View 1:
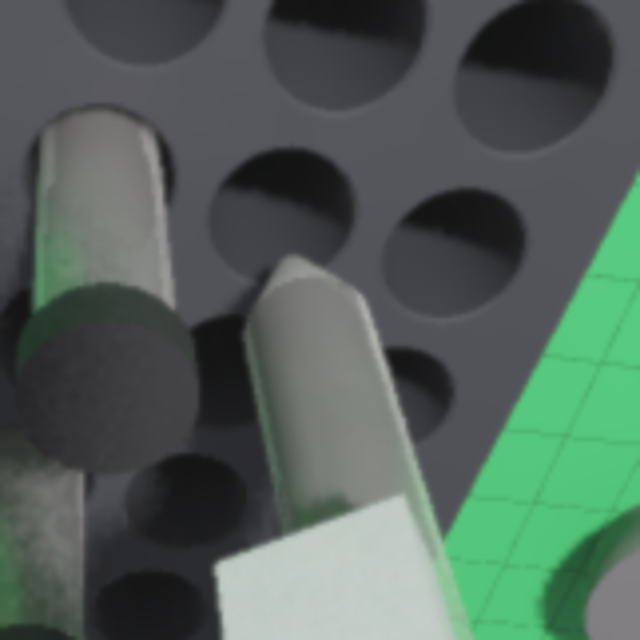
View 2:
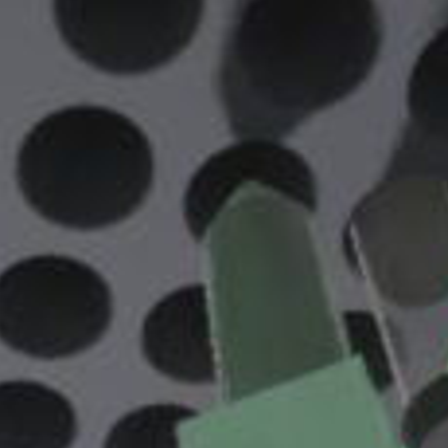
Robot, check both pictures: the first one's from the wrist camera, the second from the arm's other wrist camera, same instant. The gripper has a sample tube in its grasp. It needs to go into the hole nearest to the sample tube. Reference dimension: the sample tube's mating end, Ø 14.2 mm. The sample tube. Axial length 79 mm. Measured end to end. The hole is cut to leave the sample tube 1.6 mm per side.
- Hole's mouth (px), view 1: [282, 220]
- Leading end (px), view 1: [291, 268]
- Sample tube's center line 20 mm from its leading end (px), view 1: [317, 369]
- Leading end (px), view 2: [250, 194]
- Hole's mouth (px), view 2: [251, 202]
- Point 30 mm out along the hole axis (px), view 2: [282, 347]
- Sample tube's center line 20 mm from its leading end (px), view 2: [267, 282]
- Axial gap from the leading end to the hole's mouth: 4.3 mm
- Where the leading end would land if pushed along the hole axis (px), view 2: [246, 175]
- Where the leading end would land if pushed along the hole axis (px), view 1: [287, 250]
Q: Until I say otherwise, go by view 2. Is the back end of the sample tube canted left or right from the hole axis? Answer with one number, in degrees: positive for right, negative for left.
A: -1
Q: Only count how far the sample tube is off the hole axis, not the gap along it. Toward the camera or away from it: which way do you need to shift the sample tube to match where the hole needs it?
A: Away
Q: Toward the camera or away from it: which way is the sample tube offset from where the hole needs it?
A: Toward
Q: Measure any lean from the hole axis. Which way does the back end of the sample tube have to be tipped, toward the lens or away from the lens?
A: Away from the lens
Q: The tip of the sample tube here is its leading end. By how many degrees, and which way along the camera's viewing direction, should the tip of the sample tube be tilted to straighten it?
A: 3° toward the camera
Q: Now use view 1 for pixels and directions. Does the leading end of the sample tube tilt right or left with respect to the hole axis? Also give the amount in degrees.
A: 1° left
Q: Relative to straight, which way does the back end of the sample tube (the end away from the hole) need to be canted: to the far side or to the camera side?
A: Camera side
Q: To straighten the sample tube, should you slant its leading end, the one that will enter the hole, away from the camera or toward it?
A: away
